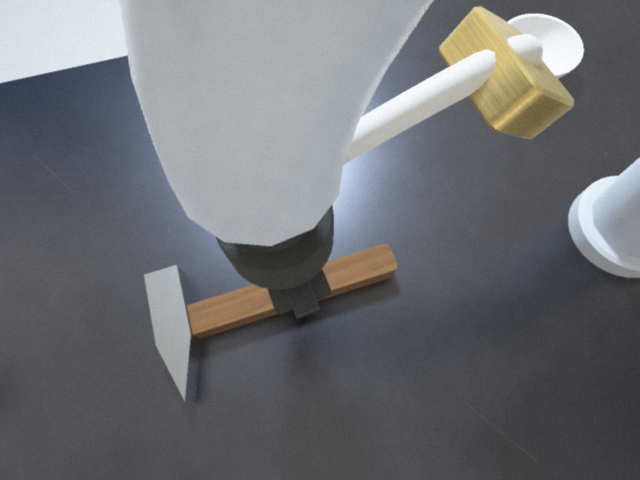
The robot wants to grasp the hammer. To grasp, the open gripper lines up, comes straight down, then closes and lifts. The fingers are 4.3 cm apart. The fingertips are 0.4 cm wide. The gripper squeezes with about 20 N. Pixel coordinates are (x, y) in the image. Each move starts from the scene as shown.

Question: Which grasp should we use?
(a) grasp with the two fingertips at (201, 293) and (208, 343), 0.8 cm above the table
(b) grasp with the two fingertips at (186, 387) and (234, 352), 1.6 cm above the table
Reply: (a)

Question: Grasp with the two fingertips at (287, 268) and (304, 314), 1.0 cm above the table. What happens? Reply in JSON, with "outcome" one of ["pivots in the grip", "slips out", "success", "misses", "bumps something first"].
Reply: {"outcome": "pivots in the grip"}

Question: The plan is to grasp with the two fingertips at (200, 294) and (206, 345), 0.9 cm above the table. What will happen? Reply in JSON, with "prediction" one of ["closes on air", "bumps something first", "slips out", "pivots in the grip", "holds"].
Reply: {"prediction": "holds"}

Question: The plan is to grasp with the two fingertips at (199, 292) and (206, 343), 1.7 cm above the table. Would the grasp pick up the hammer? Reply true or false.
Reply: true
